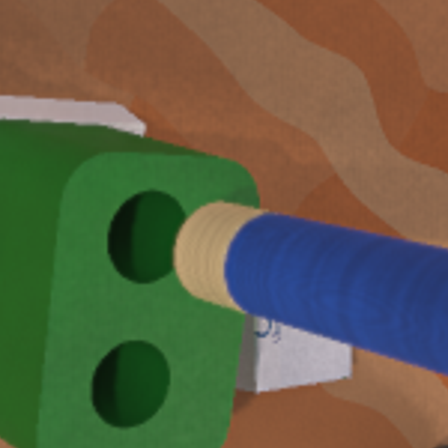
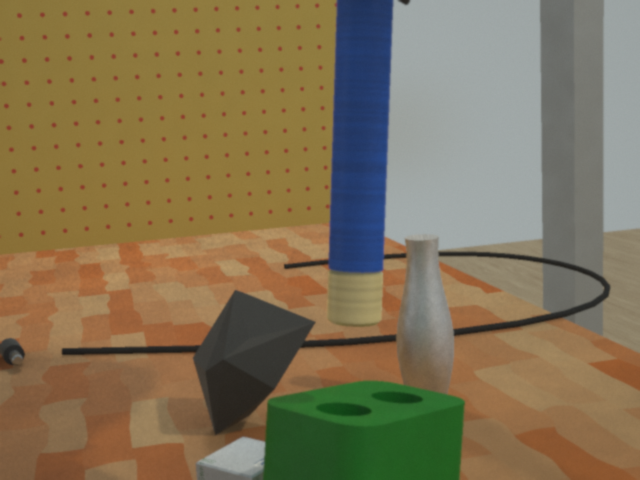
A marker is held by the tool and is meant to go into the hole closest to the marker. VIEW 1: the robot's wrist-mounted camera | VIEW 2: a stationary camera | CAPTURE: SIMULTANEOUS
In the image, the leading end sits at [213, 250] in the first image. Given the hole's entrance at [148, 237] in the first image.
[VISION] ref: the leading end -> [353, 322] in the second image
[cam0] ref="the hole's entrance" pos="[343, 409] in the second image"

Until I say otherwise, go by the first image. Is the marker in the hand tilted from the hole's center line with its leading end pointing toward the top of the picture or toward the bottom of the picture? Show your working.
Leading end at [213, 250]
30 mm back along its center line: [335, 282]
If it were straight, that would be at [336, 295]
The difference has a component of 12.2 px toward the top of the picture
At about 7.72 px/mm, that's 12.2 / 7.72 = 1.6 mm
Its tail end leans asin(1.6 / 30) = 3° that way, so its leading end points toward the bottom of the picture
Final answer: Down
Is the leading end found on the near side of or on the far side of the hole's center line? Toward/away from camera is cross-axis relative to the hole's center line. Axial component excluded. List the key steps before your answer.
The first image: leading end at [213, 250], hole at [148, 237]
The second image: leading end at [353, 322], hole at [343, 409]
Let g be the gap along the axis, d the offset away from the first image's camera, and s the offset downward in the first image
s ≈ -1.5 mm
In the first image it looks 9.6 mm out along the axis: 0.54 g + 0.84 d = 9.6
In the second image it looks 22.8 mm out along the axis: 0.97 g + 0.19 d + 0.13 s = 22.8
Solving: g = 24.6 mm, d = -4.4 mm
Final answer: Near side
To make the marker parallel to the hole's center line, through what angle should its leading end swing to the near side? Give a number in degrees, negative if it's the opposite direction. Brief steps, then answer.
If it were straight, the marker would be seen about 35° from end-on
It's seen about 34° from end-on
Its tail end leans 35 - 34 = 1° to the near side, so its leading end points to the far side
Final answer: 1
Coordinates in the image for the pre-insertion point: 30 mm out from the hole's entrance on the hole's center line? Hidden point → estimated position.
[252, 276]
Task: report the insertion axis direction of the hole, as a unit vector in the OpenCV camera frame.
[-0.48, -0.30, 0.82]
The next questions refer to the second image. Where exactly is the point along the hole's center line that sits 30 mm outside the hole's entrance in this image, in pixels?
[350, 299]
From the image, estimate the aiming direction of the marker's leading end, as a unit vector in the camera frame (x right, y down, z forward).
[-0.03, 0.99, 0.10]
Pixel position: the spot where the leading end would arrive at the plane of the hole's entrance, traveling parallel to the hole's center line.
[348, 413]
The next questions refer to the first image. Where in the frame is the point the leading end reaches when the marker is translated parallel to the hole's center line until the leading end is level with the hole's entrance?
[130, 220]
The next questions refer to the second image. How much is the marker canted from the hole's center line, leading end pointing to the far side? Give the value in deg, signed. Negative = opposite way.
3
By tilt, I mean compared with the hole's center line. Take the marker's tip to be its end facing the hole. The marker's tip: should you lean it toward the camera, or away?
toward
